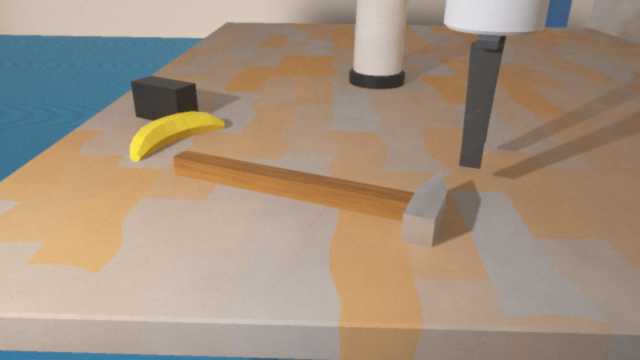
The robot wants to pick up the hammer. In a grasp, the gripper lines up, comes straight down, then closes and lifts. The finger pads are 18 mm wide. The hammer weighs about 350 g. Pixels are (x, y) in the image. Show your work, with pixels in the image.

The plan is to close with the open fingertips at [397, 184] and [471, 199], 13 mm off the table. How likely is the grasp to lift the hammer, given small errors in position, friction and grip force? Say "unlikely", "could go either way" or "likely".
Way in: clear.
The fingers overlap it by 10 mm from their tips.
Width at the pads: 19 mm
Once gripped, the pads press on it about 15° from head-on.
Weight: about 350 g
Center of mass: [405, 205], 34 mm horizontally from the middle of where it's gripped
The pads can hold that.
Answer: likely
